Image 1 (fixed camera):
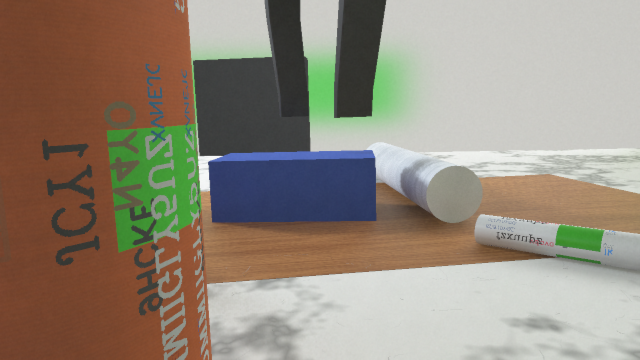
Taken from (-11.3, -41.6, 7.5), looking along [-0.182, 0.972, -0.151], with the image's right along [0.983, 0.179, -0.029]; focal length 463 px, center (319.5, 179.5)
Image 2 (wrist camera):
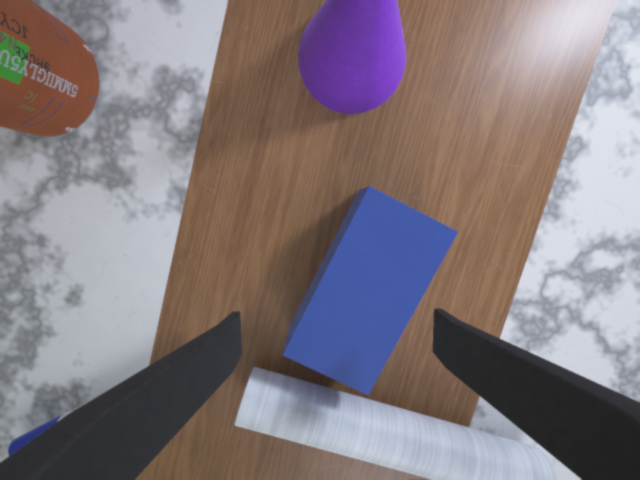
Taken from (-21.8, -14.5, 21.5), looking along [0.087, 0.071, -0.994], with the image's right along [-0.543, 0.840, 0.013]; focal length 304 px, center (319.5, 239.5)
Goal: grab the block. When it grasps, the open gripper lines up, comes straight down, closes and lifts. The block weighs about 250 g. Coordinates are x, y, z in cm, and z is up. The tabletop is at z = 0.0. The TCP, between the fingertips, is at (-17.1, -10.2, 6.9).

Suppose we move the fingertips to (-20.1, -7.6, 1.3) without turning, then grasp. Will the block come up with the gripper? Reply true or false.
false

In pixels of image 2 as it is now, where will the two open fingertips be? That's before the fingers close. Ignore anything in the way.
(317, 282) and (457, 280)
